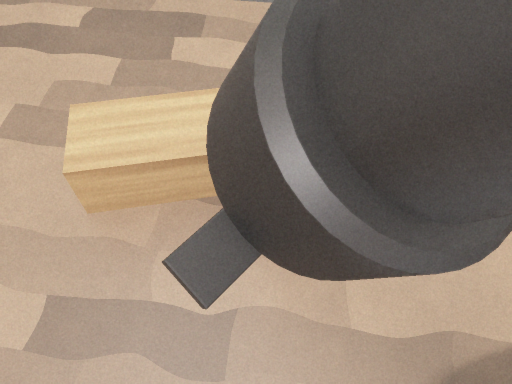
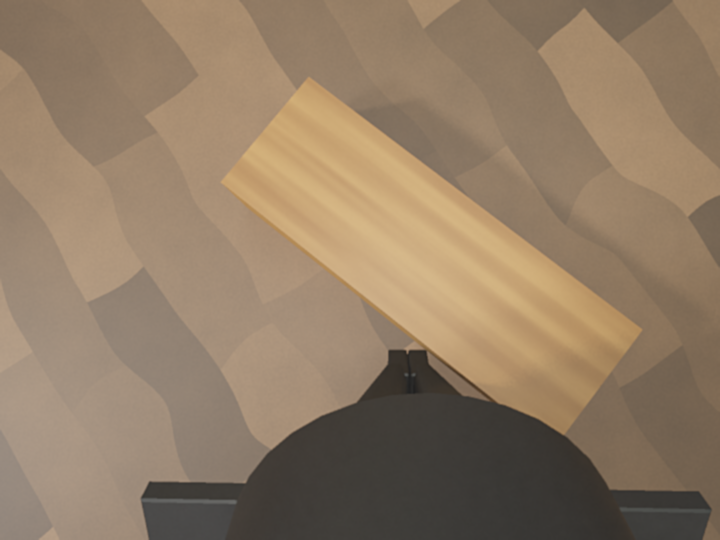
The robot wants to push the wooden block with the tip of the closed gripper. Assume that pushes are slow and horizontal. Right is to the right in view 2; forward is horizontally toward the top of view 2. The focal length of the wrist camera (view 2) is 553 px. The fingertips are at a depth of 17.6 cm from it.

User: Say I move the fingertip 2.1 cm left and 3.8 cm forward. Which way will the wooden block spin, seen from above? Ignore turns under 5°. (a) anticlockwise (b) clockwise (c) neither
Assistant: b

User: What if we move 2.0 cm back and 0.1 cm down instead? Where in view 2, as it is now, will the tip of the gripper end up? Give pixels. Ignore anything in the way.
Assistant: (406, 441)

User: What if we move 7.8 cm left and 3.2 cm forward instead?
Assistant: (169, 277)

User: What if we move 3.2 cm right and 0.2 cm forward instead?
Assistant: (507, 370)

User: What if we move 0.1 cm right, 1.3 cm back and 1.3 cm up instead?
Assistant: (414, 426)

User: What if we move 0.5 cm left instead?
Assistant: (391, 376)
